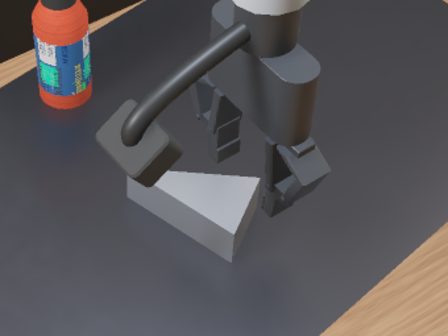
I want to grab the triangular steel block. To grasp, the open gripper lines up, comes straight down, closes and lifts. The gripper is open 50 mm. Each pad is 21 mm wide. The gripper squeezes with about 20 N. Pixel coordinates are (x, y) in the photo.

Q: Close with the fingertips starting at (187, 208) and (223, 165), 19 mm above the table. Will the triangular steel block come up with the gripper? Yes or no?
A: No
